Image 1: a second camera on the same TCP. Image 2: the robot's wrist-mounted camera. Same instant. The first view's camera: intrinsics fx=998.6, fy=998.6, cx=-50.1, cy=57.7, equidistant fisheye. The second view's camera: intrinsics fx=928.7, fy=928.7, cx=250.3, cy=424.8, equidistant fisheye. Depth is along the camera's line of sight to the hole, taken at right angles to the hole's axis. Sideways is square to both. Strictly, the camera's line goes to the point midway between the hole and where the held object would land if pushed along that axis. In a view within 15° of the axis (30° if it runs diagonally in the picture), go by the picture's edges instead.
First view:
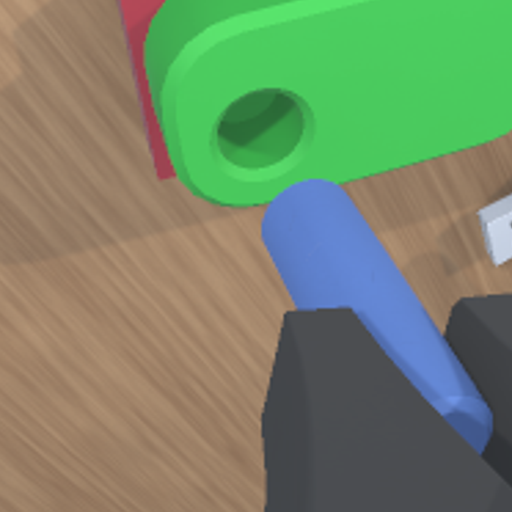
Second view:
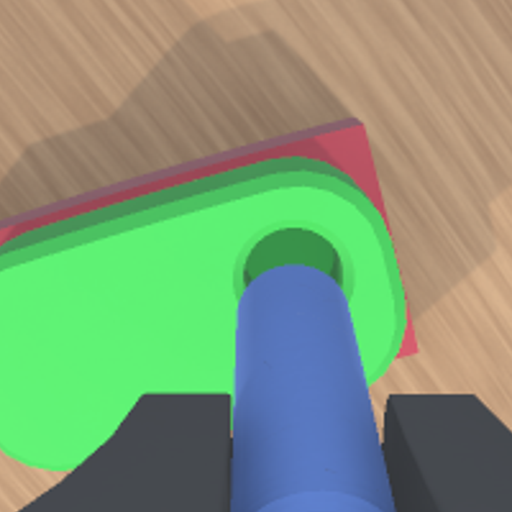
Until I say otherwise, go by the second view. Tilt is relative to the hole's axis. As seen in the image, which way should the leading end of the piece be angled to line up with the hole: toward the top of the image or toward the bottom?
bottom
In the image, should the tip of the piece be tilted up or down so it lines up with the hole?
down
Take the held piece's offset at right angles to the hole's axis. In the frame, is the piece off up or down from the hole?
up
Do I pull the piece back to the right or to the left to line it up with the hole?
right
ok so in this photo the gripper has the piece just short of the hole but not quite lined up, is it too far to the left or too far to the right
too far to the left
